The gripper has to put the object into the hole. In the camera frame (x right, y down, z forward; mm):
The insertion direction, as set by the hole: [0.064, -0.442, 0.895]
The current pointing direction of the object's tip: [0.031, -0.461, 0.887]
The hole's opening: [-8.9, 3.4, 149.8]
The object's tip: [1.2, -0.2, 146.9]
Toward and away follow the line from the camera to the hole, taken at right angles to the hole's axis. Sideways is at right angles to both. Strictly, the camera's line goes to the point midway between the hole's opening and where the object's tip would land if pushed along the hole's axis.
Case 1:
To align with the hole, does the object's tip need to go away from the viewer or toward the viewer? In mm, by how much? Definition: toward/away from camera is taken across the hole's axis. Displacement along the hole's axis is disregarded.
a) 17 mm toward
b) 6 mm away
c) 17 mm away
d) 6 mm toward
b

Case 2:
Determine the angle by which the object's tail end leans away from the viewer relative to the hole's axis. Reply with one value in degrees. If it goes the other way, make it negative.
0.8

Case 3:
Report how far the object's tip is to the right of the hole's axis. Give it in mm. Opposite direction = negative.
9

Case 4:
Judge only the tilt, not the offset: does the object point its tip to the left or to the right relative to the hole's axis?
left
